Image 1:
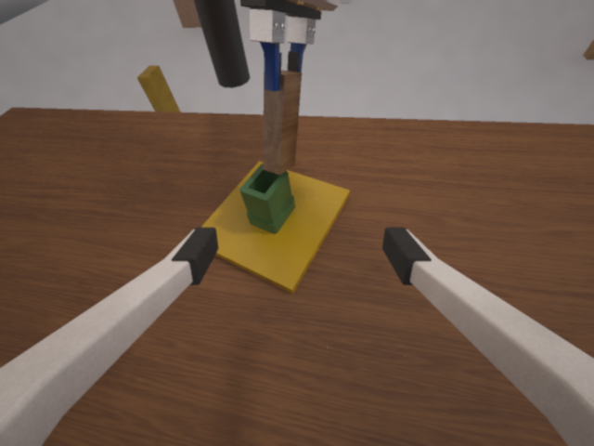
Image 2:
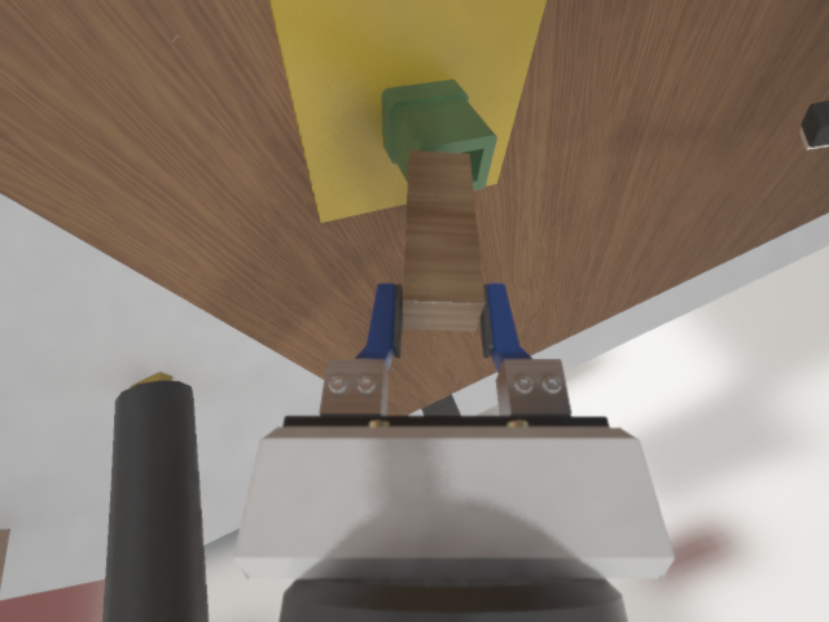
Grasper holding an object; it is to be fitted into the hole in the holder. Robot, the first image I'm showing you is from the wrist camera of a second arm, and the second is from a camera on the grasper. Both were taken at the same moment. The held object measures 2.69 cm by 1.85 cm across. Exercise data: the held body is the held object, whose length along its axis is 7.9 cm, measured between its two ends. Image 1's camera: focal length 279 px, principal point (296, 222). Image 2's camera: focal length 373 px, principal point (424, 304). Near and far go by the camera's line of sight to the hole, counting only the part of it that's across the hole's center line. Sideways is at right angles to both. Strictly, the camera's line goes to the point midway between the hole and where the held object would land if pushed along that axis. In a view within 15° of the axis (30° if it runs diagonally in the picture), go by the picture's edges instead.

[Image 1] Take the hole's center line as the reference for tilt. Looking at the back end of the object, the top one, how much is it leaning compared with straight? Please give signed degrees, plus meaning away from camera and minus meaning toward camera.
+18°
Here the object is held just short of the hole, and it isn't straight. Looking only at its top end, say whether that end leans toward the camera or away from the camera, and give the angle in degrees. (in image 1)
Away from the camera, 18°
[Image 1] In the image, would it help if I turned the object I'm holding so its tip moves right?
Yes
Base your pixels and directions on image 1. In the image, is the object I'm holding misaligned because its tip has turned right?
No
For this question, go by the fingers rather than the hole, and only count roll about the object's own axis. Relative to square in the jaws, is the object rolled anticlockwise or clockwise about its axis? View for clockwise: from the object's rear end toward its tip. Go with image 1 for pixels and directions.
Clockwise
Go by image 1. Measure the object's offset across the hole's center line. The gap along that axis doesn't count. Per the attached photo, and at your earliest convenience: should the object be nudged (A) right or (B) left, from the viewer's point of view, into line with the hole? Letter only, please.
B
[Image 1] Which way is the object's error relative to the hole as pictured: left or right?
Right
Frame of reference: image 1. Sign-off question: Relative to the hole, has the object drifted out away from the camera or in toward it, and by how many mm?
Out away from the camera, 5 mm
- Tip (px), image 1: (279, 167)
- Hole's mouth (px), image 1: (264, 180)
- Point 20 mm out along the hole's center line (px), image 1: (260, 164)
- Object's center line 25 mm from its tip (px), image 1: (280, 141)
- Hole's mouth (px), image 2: (456, 170)
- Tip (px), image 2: (437, 169)
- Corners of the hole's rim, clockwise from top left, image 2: (432, 158), (484, 148), (477, 181), (429, 191)
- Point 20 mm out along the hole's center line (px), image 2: (473, 196)
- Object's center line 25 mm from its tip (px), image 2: (438, 207)
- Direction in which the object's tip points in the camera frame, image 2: [0.00, -0.84, 0.54]
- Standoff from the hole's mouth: 8 mm
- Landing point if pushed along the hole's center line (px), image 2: (430, 159)
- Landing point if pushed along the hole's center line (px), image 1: (280, 173)
